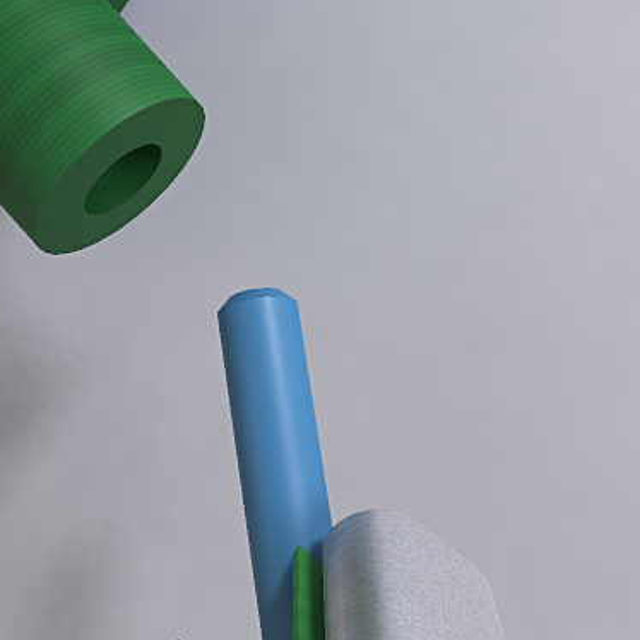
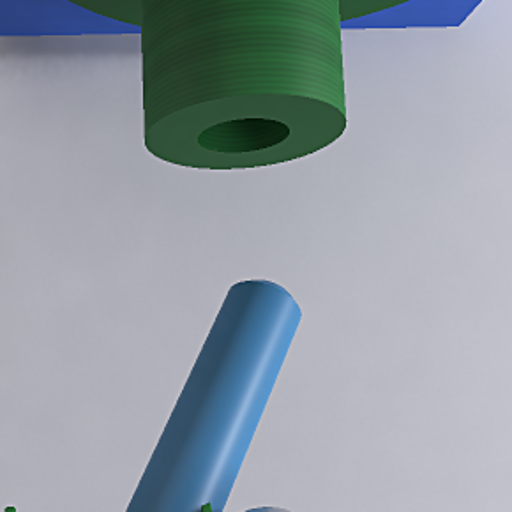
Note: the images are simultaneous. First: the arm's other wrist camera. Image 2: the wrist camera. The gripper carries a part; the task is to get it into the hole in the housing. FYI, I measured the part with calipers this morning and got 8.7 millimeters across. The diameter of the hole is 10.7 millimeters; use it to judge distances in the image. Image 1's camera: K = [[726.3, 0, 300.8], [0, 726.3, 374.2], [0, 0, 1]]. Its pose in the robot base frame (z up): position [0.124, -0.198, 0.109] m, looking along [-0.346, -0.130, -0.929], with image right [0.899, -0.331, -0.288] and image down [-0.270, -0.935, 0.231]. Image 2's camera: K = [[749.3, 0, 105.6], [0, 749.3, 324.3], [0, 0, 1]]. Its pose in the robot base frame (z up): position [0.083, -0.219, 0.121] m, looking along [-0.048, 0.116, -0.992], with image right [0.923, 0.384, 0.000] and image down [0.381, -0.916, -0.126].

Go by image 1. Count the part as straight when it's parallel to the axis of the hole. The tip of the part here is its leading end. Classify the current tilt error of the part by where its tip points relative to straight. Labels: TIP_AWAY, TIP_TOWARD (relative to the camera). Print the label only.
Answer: TIP_AWAY
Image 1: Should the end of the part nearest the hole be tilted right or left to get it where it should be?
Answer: left
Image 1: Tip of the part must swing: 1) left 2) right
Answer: 1
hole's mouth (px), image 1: [123, 180]
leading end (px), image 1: [255, 296]
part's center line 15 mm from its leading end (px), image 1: [276, 433]
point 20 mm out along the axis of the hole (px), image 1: [246, 317]
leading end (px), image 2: [268, 295]
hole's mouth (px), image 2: [243, 136]
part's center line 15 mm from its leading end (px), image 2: [220, 404]
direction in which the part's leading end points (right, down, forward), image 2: [0.43, -0.79, 0.43]
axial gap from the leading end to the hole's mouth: 19.0 mm
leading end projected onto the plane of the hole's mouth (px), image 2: [260, 138]
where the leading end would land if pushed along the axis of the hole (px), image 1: [139, 166]
